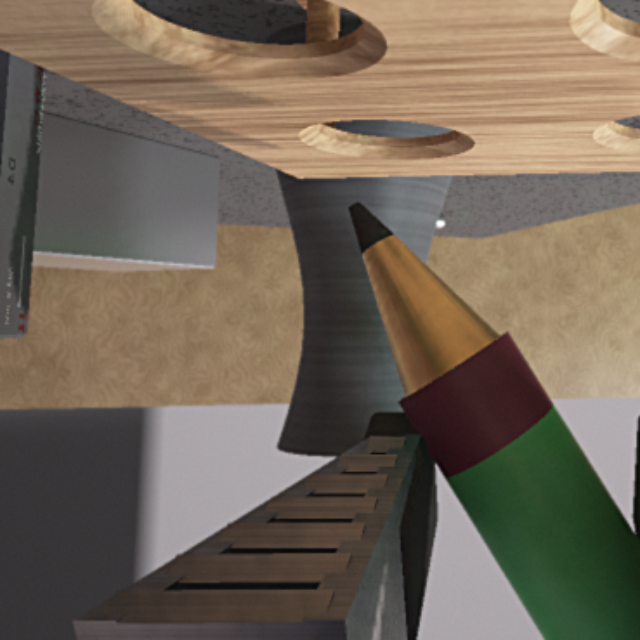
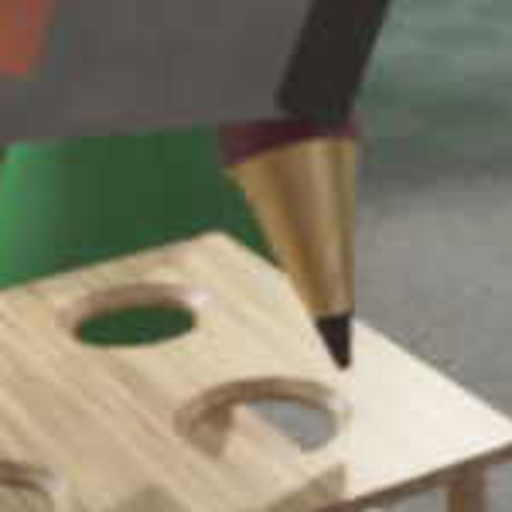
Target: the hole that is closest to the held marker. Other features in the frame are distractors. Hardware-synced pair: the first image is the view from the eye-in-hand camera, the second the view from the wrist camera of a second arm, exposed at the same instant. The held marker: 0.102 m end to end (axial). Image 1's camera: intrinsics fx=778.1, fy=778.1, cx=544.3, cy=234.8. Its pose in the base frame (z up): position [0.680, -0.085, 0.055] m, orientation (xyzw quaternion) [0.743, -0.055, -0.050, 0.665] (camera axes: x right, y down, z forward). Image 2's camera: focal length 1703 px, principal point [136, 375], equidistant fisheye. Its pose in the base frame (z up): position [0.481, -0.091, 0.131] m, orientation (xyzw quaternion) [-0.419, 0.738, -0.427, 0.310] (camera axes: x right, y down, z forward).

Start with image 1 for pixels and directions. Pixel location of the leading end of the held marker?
[354, 205]
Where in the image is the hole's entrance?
[388, 141]
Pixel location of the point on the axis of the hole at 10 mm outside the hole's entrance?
[387, 217]
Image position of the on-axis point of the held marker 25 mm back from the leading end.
[447, 355]
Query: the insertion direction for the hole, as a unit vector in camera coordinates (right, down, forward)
[0.00, -0.99, 0.11]
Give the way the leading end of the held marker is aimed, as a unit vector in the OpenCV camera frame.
[-0.53, -0.84, 0.05]
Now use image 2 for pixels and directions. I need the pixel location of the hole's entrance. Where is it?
[263, 417]
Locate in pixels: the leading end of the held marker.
[345, 370]
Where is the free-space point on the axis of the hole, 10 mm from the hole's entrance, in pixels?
[257, 344]
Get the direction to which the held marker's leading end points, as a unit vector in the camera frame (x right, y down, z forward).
[0.21, 0.97, -0.10]
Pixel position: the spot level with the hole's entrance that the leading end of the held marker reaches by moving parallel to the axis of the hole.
[347, 422]
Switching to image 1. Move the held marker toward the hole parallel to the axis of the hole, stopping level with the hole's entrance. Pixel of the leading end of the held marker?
[355, 155]
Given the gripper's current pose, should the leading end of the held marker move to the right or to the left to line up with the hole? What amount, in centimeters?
Right, 0.4 cm
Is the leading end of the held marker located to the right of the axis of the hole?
No
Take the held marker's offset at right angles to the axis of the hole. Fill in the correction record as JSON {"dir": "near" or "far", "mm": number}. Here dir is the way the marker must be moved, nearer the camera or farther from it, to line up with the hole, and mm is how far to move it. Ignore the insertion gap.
{"dir": "near", "mm": 10}
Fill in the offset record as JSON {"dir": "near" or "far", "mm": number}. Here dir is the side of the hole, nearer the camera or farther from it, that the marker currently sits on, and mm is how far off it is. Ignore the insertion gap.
{"dir": "far", "mm": 10}
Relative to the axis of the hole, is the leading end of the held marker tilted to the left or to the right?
Left
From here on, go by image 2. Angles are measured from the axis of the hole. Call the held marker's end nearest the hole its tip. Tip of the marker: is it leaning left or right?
Right.
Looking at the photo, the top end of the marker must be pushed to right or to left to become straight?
right
